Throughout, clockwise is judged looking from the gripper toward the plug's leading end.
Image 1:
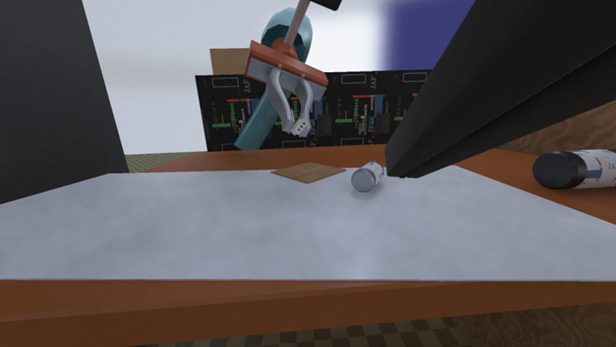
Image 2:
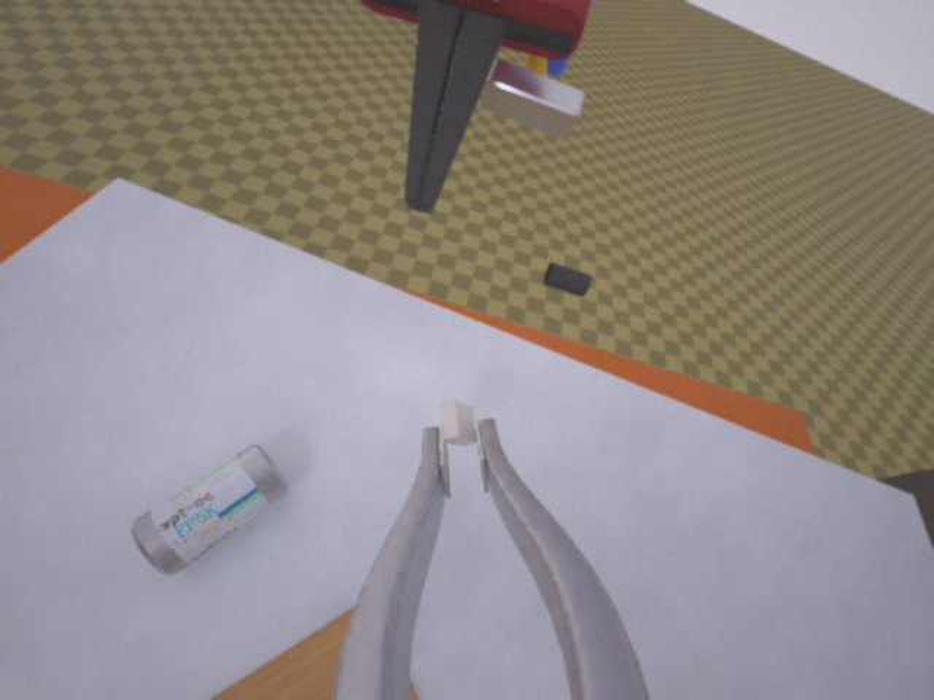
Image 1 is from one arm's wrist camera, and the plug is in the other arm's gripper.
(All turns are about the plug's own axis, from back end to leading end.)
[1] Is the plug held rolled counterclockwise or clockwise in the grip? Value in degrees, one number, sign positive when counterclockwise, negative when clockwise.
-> 26.5
